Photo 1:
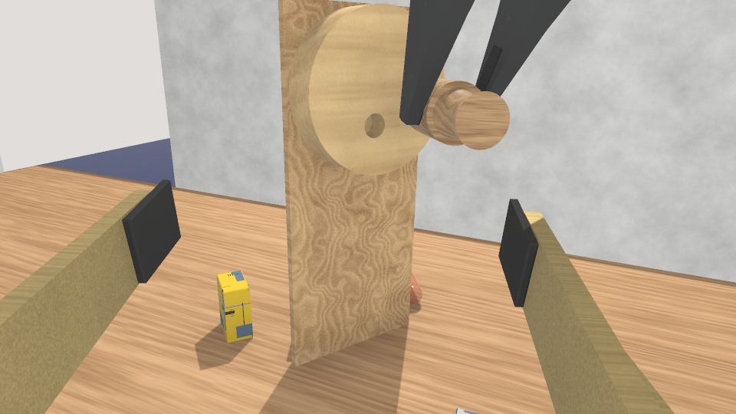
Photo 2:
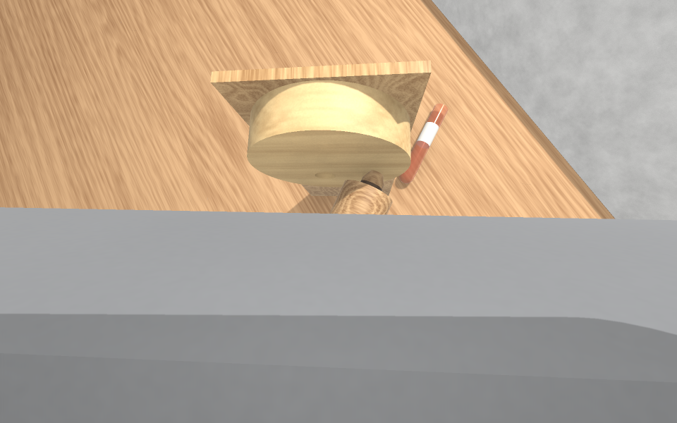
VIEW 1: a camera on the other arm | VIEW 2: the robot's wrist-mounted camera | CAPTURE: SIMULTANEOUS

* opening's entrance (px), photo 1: (374, 125)
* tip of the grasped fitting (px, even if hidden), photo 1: (423, 104)
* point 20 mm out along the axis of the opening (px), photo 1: (398, 131)
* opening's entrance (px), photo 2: (325, 175)
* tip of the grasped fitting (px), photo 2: (376, 173)
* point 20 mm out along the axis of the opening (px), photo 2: (324, 208)
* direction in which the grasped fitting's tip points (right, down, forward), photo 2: [0.42, -0.90, 0.14]
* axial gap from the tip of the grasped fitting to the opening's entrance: 0.0021 m
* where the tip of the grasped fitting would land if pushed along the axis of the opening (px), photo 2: (376, 170)
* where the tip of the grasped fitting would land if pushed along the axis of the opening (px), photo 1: (420, 103)

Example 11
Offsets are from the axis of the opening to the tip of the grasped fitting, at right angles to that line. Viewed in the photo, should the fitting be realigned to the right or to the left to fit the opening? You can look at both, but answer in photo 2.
Left

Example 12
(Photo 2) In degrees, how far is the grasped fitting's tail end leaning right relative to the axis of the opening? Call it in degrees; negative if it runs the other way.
-23.4

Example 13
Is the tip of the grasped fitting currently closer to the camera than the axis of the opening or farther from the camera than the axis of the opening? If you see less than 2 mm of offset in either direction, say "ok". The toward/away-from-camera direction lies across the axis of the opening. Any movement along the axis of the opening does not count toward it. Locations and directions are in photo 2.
closer

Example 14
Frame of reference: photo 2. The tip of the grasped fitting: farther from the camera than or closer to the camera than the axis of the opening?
closer

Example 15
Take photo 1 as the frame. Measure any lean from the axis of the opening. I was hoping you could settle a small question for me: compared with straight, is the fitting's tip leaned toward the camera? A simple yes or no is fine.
No

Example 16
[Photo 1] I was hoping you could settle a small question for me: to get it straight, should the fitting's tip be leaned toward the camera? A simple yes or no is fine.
Yes

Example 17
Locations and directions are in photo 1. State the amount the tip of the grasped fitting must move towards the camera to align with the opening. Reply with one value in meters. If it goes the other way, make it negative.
+0.0276

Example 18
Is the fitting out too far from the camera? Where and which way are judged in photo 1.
Yes
